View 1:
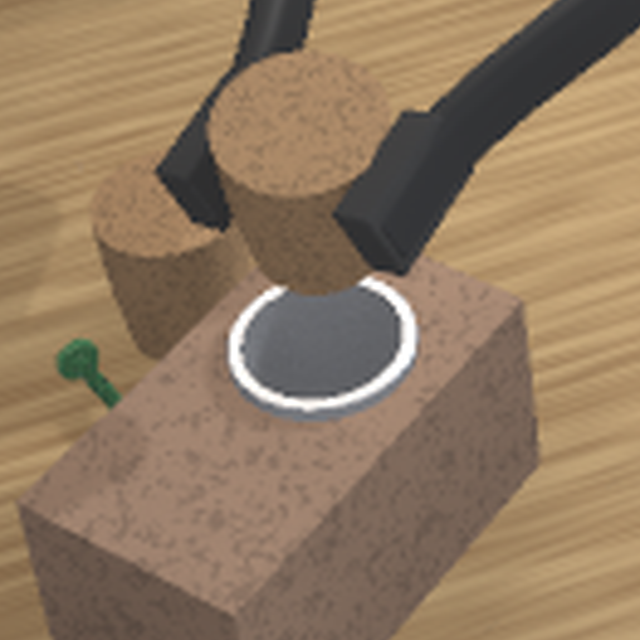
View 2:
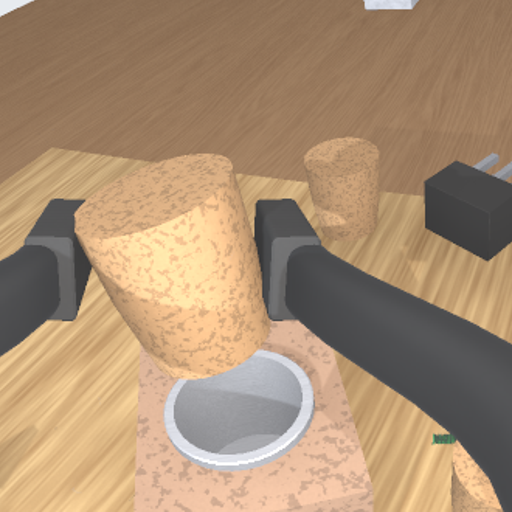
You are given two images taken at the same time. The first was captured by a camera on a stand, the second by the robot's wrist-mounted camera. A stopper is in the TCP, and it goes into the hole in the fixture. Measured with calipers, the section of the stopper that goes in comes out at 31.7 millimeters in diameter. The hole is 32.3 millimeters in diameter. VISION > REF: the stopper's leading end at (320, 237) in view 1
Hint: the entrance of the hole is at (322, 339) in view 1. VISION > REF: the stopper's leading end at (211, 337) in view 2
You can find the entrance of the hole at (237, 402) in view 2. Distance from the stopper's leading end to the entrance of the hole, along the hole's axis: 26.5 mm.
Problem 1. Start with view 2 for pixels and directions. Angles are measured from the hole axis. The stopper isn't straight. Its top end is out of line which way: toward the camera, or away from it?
away

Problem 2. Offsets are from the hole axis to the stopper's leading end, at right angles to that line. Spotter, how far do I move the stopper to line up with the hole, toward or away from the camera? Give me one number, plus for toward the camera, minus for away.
-2 mm

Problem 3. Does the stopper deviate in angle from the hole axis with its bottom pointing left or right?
right
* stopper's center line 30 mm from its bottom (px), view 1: (303, 144)
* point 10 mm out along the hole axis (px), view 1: (316, 303)
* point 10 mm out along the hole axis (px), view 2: (230, 376)
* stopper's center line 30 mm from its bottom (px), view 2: (162, 222)
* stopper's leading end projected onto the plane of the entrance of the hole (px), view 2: (232, 410)
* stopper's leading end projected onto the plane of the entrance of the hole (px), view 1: (336, 333)
